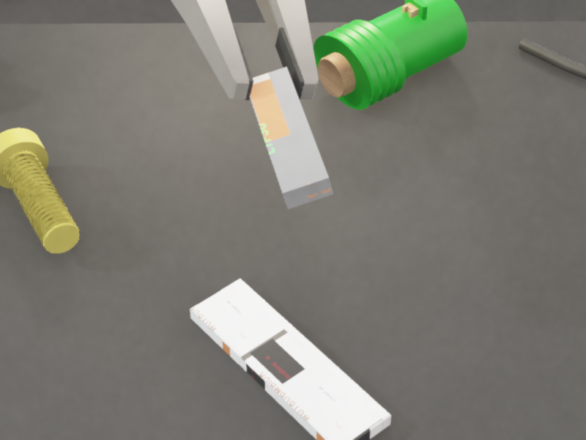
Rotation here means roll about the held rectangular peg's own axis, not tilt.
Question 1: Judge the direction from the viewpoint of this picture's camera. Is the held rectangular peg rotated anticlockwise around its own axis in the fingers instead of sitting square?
Yes
